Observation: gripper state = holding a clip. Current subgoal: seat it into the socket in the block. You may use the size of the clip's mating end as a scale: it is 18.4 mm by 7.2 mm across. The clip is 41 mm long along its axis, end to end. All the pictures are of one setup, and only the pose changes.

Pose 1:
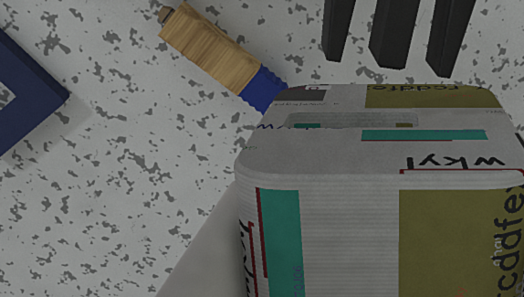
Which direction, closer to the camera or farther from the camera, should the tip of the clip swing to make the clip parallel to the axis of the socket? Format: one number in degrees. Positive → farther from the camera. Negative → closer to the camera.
-5.5
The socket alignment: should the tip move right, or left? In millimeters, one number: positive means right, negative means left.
-4.7
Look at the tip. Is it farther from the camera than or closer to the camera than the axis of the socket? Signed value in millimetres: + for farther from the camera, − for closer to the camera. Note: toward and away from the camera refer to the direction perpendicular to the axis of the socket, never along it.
-4.5
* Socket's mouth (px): (351, 119)
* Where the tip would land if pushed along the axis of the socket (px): (385, 128)

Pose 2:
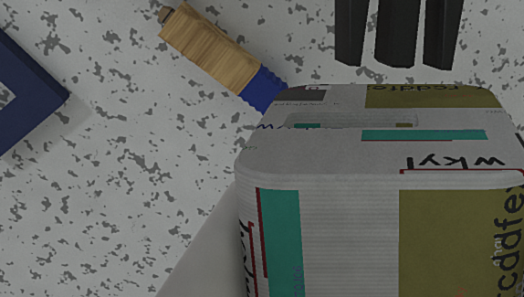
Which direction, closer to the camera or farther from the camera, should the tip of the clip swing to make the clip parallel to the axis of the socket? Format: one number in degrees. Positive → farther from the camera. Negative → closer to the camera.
4.6
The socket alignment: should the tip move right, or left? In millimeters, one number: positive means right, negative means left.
-6.2
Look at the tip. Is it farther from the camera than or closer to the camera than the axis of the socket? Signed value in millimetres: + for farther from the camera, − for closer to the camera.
7.8
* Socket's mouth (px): (351, 119)
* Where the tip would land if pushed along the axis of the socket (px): (393, 105)

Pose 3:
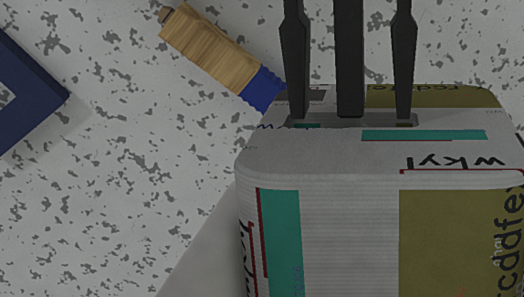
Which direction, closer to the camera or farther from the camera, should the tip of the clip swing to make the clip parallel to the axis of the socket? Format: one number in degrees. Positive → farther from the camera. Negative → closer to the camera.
0.0
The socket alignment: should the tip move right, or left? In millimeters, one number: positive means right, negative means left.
0.0
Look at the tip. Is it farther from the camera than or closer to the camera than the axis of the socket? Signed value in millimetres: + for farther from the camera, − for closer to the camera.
0.0
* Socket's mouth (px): (351, 119)
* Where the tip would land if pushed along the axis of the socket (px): (351, 119)

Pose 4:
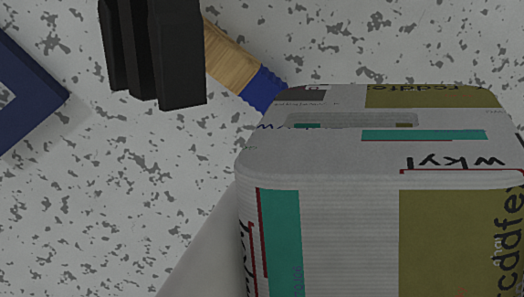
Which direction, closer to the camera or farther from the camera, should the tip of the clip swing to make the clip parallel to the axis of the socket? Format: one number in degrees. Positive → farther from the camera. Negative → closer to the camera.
-0.9
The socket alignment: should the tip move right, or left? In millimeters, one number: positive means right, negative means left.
28.0
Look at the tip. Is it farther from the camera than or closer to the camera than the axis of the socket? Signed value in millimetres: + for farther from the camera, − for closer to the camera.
13.9
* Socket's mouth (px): (351, 119)
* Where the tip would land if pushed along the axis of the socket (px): (159, 106)

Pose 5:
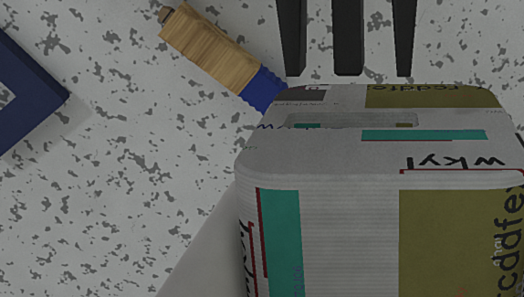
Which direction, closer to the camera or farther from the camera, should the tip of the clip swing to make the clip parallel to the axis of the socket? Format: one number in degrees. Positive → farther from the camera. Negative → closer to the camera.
0.0
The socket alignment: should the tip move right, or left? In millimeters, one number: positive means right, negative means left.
0.1
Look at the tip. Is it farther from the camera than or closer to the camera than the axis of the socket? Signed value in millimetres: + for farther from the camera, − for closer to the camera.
-1.9
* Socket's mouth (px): (351, 119)
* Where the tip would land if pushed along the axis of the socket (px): (351, 123)

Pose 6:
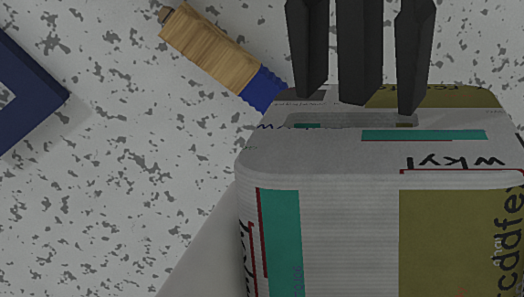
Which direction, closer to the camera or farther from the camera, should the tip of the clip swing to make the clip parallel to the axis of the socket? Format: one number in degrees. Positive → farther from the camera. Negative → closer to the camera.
-11.1
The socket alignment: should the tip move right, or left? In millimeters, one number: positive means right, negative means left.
-1.4
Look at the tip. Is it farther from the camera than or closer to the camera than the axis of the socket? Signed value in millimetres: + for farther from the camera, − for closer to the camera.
-3.0
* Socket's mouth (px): (351, 119)
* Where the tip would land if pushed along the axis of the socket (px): (362, 125)

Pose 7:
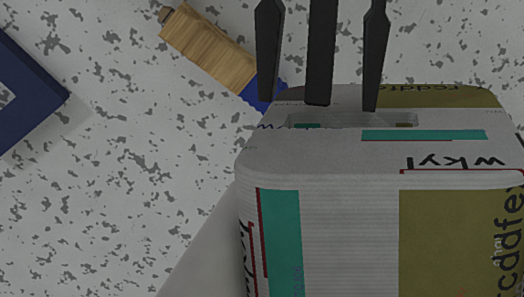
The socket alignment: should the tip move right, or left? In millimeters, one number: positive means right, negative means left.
4.8
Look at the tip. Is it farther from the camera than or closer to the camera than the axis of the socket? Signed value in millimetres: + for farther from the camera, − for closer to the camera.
2.8
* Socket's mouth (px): (351, 119)
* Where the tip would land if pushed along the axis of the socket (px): (318, 115)

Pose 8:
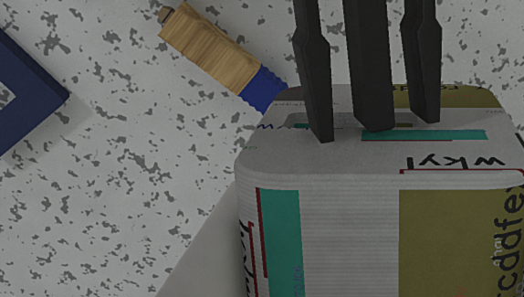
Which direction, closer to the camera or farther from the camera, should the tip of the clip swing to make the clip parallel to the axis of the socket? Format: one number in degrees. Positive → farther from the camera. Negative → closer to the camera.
-2.2
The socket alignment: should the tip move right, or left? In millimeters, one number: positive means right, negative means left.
-3.1
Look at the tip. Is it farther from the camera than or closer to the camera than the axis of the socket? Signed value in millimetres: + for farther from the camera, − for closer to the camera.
-5.7
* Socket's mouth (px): (351, 119)
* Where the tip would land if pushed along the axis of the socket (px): (374, 131)
